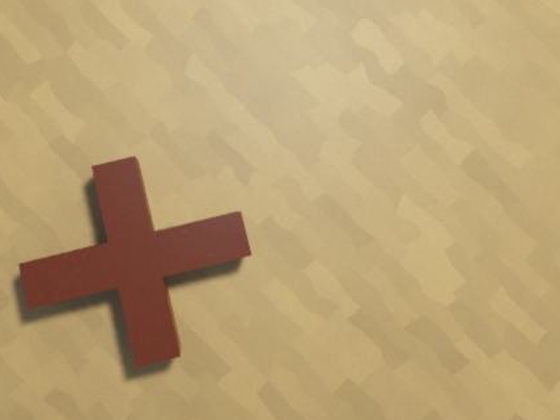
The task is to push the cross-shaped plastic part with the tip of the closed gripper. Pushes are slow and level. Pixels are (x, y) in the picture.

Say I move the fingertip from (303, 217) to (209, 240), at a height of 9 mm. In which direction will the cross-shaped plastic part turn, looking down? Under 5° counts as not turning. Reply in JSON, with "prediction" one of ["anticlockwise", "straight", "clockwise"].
{"prediction": "straight"}
